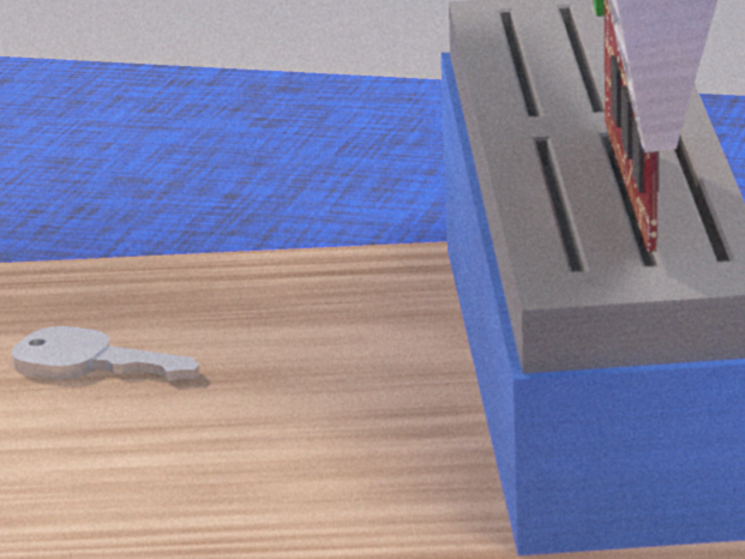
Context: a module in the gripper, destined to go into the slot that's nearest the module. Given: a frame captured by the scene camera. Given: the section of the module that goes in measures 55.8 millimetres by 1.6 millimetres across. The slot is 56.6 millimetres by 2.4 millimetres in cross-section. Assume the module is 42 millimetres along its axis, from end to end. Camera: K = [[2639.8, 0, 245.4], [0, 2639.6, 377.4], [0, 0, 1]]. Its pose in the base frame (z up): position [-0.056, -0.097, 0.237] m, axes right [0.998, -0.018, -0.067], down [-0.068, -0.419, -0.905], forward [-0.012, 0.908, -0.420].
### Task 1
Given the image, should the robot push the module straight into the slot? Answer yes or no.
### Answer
Yes. It's lined up and straight, so push it straight in.

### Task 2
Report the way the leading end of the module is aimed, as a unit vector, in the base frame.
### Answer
[0.01, 0.10, -1.00]

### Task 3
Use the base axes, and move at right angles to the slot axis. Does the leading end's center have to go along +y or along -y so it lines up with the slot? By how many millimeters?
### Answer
0.0 mm

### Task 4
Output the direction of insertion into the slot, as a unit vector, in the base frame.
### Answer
[0.00, 0.09, -1.00]
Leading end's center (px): [629, 184]
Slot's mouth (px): [628, 196]
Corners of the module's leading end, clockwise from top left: [605, 124], [613, 124], [656, 250], [647, 251]
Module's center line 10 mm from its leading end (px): [629, 137]
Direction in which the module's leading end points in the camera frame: [0.08, 0.86, 0.50]
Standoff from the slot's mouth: 2.4 mm
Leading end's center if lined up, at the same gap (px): [628, 184]
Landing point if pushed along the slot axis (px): [629, 196]
